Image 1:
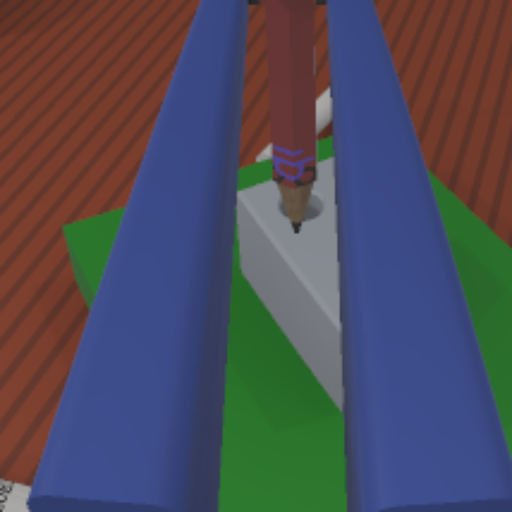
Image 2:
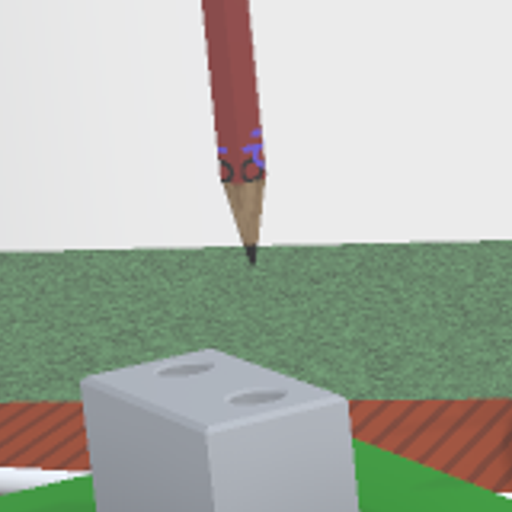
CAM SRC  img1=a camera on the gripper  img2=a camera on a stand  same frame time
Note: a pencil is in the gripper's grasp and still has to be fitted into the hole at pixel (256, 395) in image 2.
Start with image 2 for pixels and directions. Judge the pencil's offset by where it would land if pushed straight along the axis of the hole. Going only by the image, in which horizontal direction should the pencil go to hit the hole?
Leftward

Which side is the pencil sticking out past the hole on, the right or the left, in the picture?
right

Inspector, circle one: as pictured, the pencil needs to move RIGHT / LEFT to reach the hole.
Left

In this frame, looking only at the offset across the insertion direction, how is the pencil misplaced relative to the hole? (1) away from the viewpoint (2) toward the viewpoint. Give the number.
1

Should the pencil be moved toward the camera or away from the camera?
toward the camera
